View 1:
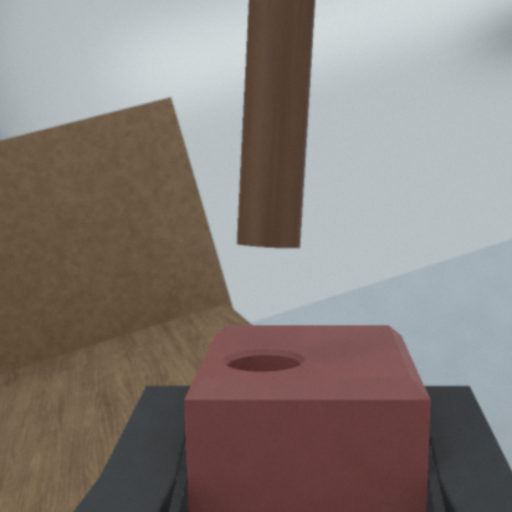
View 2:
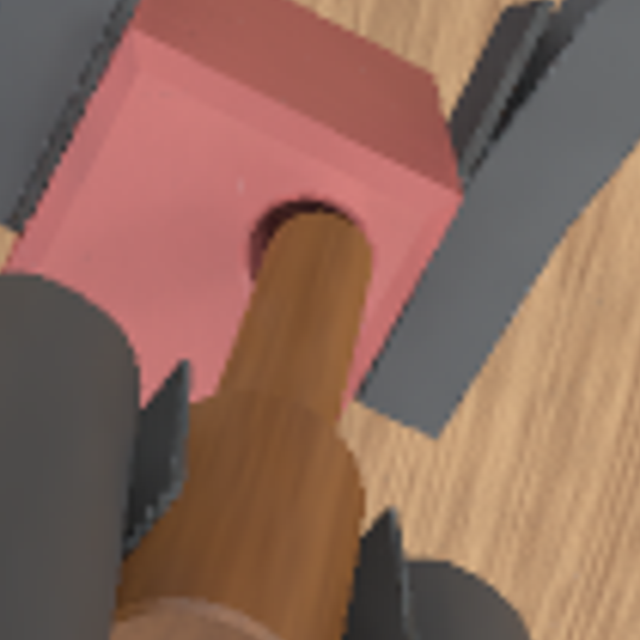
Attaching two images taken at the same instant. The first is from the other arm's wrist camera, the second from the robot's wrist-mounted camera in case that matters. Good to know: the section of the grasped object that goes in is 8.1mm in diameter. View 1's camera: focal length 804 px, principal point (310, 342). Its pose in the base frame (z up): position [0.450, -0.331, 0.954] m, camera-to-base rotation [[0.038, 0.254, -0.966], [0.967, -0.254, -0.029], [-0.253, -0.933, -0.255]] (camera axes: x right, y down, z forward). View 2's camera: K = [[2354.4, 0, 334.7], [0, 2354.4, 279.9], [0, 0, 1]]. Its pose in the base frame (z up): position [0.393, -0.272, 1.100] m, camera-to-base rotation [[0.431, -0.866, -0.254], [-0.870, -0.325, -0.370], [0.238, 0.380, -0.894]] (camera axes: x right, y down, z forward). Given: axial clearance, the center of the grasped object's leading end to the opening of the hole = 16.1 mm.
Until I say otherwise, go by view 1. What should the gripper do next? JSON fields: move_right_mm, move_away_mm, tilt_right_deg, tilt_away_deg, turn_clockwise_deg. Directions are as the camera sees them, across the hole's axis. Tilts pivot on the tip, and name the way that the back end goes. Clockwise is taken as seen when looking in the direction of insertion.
{"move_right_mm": -0.8, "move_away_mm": 4.4, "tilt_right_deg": -4, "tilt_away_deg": -5, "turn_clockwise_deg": 0}
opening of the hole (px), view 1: (263, 359)
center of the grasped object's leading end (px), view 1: (268, 246)
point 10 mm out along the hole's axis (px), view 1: (262, 287)
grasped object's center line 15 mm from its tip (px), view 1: (275, 123)
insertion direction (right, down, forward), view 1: [0.00, 0.97, 0.25]
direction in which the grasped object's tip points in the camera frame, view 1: [-0.06, 0.98, 0.17]
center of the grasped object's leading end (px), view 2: (319, 262)
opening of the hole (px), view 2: (305, 259)
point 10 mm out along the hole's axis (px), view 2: (305, 294)
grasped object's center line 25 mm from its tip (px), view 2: (282, 387)
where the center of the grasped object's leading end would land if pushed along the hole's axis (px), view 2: (319, 207)
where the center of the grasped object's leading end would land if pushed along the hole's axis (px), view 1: (270, 368)
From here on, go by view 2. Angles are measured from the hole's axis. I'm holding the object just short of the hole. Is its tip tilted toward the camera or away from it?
Toward the camera.
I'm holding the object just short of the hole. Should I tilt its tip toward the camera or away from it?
Away from the camera.
